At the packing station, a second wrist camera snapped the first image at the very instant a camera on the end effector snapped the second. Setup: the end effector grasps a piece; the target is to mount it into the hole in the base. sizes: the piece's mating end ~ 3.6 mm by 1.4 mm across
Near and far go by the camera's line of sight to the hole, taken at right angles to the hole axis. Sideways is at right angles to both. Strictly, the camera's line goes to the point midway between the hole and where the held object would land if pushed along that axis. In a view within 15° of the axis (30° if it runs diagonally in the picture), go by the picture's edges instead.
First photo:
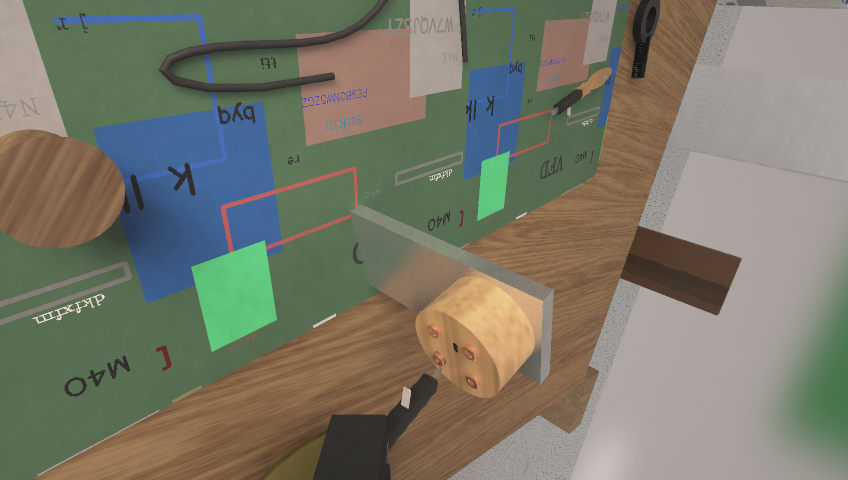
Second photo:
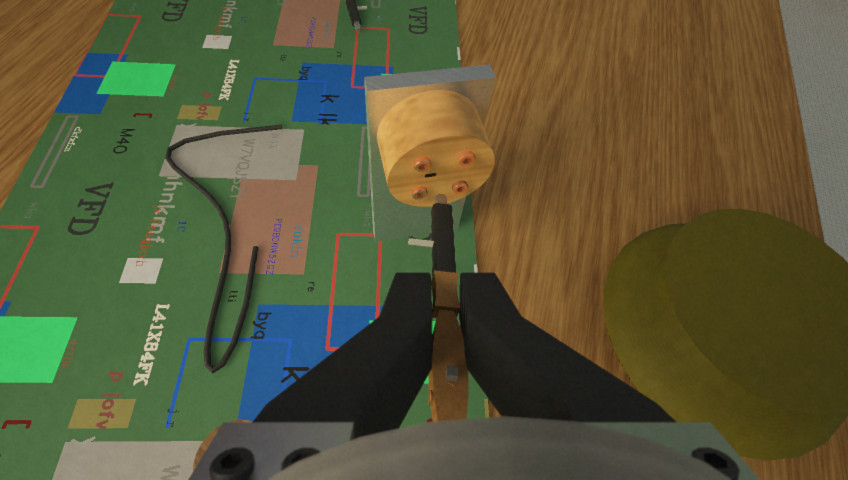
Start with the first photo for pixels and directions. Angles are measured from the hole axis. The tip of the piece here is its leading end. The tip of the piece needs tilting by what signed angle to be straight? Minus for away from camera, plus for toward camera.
+18°
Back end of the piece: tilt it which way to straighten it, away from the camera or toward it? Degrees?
Away from the camera, 18°
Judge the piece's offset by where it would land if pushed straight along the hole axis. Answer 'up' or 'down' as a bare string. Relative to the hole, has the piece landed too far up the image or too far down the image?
down
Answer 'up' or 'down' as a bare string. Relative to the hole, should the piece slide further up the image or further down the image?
up
